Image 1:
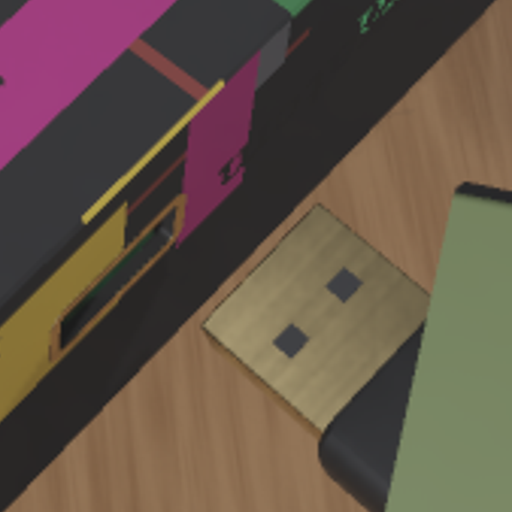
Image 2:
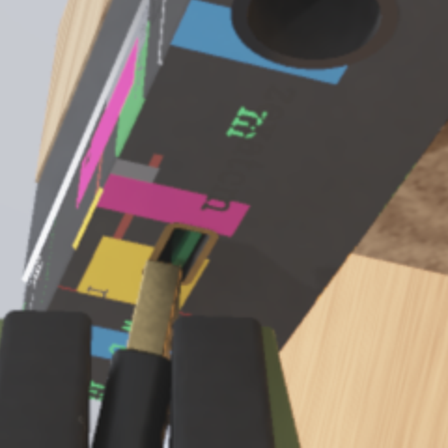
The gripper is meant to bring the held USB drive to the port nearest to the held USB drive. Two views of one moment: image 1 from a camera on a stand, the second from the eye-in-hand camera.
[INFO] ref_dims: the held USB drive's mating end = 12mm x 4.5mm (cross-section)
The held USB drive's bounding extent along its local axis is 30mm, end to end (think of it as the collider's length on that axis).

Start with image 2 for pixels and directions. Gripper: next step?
Swing the held USB drive's back end 7 degrees right and 4 degrees closer to the camera, pivoting on its tip. Turn it 15 degrees clockwise, as seen from its back end. Move the held USB drive 1.7 mm right and 6.2 mm farther from the camera. Then guide it straight in.
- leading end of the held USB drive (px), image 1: (263, 274)
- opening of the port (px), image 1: (117, 277)
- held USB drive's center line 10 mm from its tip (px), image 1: (369, 363)
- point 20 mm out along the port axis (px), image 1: (340, 453)
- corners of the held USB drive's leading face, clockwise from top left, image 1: (317, 199), (328, 224), (210, 347), (197, 324)
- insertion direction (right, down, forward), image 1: [-0.75, -0.56, 0.36]
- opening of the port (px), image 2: (179, 254)
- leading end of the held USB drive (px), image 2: (163, 284)
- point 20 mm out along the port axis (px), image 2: (169, 397)
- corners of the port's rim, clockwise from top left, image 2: (174, 226), (211, 234), (183, 282), (148, 274)
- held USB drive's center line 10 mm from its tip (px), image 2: (147, 359)
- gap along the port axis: 8.4 mm
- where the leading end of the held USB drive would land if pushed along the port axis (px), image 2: (167, 227)
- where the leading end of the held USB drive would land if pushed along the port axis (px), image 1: (171, 203)
